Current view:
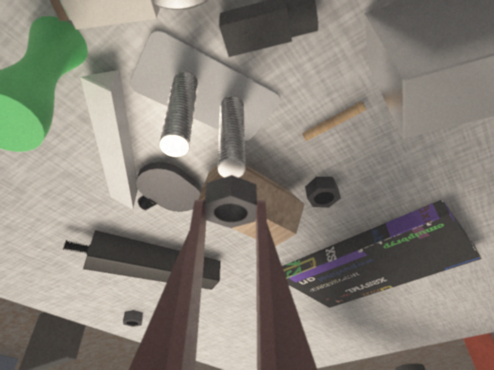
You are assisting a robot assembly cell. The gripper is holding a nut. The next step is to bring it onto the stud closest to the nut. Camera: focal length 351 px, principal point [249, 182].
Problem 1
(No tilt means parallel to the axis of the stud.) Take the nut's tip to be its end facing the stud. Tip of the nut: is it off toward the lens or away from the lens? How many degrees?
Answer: Toward the lens, 4°

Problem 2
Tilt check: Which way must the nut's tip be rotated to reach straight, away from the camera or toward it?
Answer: The tip must be rotated 4° away from the camera.

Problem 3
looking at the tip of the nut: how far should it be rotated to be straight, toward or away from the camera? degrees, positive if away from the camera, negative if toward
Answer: +4°
